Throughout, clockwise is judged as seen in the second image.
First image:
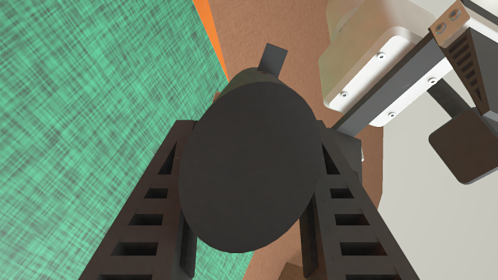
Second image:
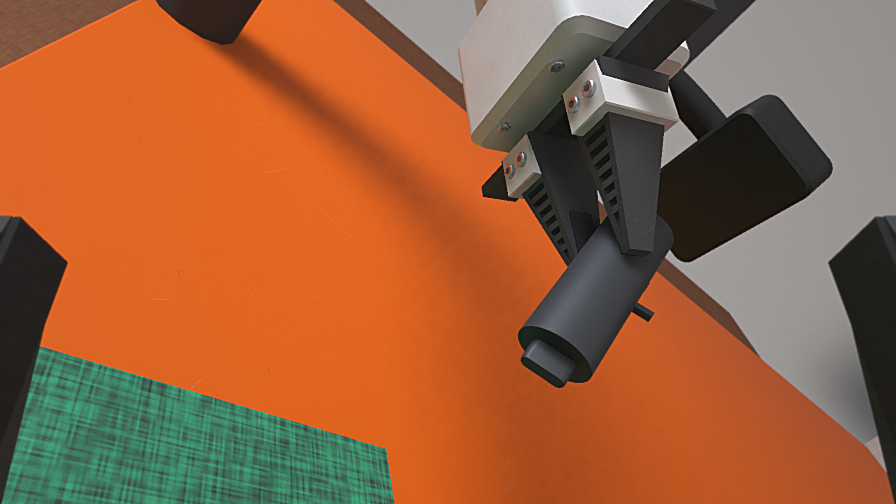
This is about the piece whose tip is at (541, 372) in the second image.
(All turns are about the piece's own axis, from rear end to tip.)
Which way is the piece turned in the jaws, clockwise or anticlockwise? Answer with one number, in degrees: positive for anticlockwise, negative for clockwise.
+20
